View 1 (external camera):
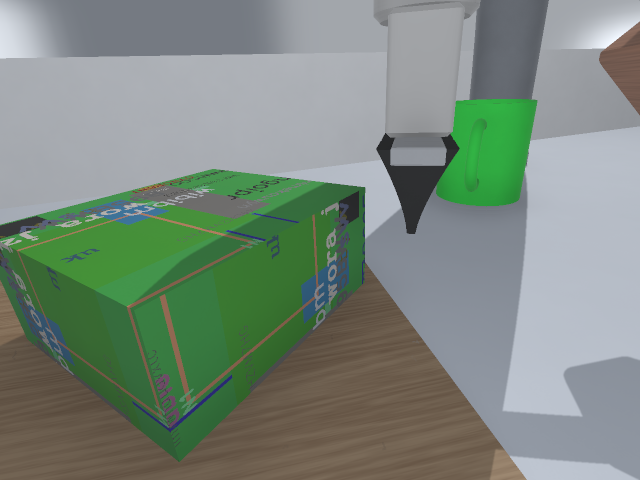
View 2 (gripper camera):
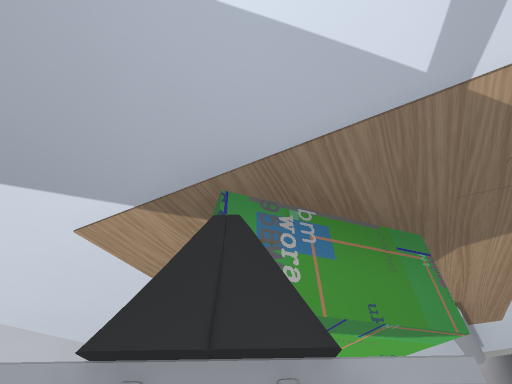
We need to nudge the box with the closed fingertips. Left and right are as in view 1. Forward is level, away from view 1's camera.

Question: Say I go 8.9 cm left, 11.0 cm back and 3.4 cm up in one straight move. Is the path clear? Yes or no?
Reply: Yes
